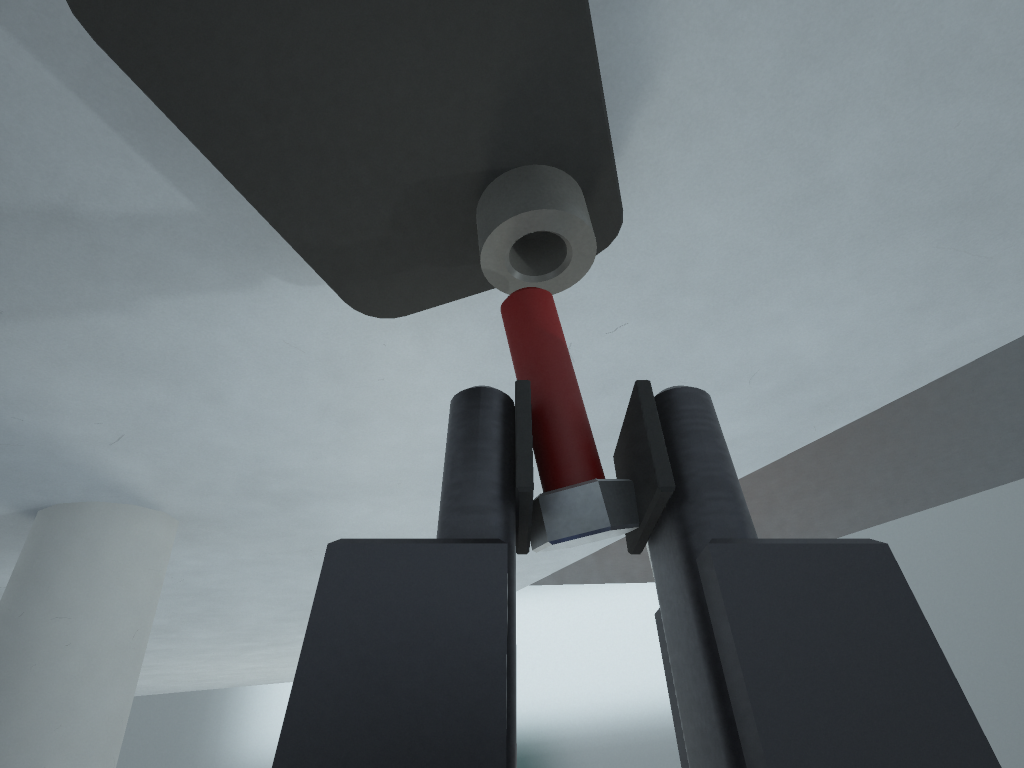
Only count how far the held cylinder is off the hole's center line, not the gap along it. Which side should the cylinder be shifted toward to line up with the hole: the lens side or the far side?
the lens side
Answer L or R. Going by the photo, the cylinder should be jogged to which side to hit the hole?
R
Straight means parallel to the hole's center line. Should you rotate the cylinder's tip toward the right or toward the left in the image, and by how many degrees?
Toward the right, 4.8°
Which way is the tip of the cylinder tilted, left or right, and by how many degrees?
Left, 4.8 degrees
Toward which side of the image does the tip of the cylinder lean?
Left
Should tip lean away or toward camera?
away
